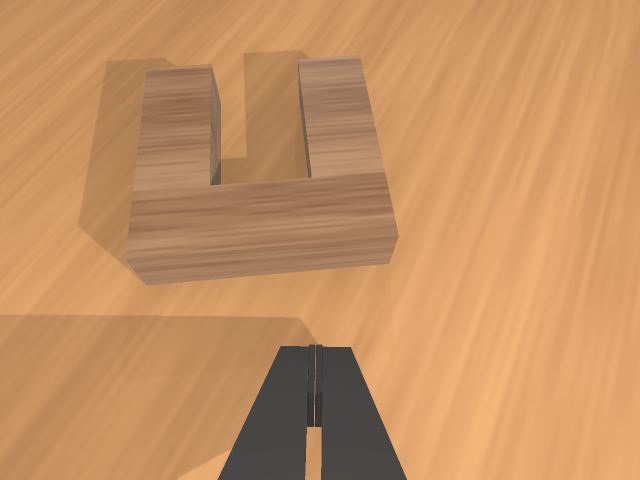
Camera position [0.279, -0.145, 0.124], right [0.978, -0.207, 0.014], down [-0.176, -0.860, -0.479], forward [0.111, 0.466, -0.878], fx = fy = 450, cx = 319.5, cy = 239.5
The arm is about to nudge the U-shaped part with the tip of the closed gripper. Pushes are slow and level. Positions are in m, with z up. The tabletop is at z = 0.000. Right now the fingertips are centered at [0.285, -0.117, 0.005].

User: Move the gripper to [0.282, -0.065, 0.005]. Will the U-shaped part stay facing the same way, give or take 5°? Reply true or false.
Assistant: true
